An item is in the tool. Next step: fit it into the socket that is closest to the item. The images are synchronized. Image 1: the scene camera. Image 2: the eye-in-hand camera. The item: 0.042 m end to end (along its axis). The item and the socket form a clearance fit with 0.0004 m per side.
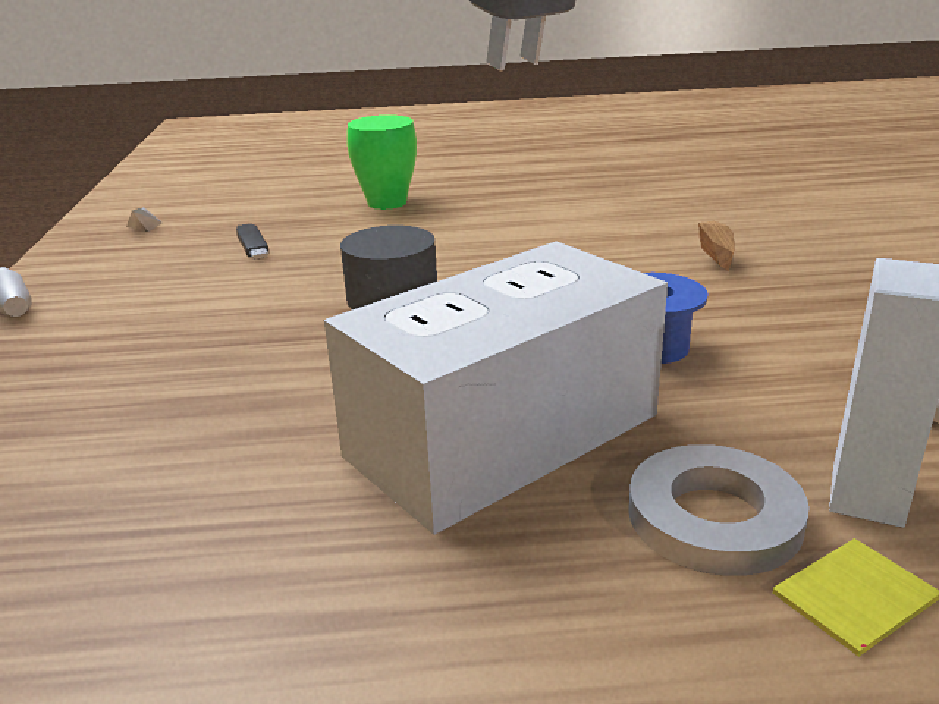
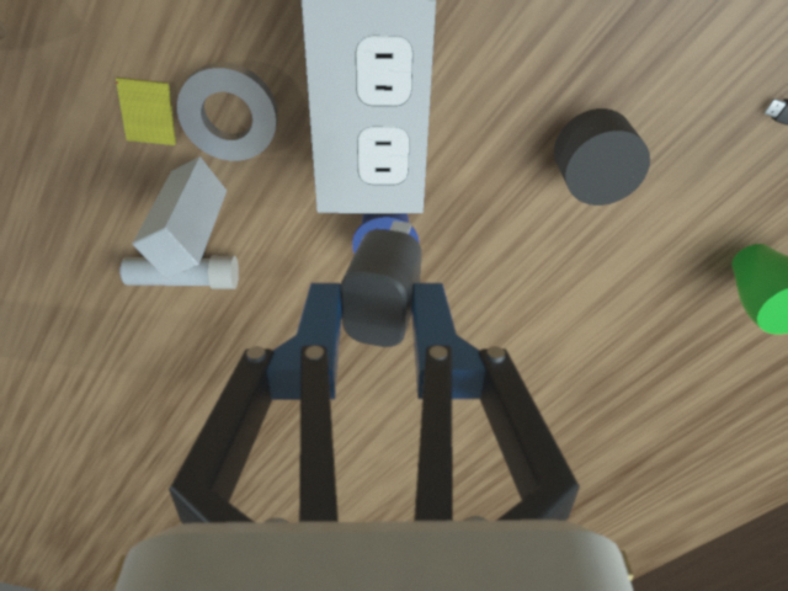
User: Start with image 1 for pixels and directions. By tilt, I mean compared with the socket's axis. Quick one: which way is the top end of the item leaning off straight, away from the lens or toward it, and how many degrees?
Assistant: Toward the lens, 11°
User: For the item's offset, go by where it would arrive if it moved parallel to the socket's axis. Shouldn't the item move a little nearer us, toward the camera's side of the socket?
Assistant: Yes
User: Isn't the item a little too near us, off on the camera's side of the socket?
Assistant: No
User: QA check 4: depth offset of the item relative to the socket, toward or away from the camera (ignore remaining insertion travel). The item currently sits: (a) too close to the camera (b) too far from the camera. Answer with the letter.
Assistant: b
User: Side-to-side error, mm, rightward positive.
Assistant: -5 mm
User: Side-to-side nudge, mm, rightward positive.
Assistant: 5 mm
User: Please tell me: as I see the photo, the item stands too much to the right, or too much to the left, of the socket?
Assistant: Too much to the left
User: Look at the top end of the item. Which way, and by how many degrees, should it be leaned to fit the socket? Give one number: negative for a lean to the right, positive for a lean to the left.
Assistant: +9°
